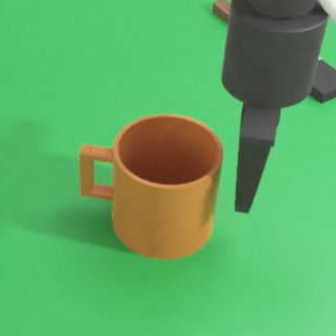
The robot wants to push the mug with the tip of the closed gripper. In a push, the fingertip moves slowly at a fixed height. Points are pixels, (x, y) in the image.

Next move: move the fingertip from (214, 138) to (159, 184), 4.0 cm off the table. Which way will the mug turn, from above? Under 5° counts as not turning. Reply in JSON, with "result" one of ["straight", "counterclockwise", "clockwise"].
{"result": "straight"}
